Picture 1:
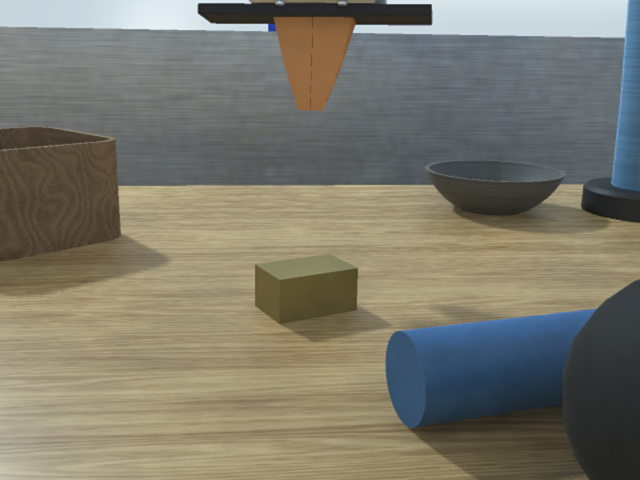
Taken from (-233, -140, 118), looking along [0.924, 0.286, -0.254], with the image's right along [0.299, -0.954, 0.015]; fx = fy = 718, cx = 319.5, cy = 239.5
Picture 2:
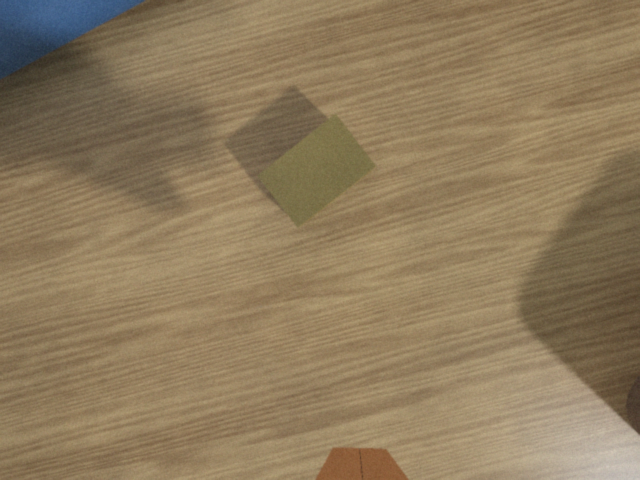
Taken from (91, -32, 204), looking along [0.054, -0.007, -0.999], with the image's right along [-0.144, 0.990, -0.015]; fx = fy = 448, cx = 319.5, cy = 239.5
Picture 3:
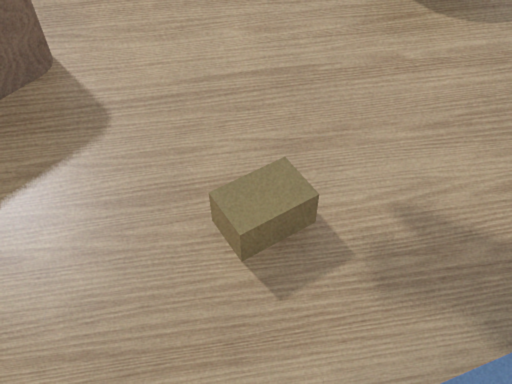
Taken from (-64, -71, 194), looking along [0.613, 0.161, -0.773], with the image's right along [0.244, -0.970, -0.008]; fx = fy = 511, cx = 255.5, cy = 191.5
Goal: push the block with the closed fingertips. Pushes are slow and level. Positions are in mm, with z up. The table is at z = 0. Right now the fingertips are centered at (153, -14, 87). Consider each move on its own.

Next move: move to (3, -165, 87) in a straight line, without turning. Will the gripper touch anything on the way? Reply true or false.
false

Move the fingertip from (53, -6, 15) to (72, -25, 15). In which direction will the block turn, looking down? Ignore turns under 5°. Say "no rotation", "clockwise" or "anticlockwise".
clockwise

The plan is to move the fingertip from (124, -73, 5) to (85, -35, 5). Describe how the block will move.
It slides, and turns counterclockwise by about 30° (seen from above).

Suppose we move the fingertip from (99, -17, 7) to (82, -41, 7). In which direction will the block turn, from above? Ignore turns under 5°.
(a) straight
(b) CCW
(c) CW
c

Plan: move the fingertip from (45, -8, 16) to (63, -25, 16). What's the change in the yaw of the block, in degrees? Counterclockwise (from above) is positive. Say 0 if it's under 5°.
0

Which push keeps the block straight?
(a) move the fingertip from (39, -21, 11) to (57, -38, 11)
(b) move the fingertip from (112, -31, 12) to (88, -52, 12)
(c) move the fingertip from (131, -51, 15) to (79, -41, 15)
(c)

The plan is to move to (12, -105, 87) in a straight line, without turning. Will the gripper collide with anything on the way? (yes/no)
no

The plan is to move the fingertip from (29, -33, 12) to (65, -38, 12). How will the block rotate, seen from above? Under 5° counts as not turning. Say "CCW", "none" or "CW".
none

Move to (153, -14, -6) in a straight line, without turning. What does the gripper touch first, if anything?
The table
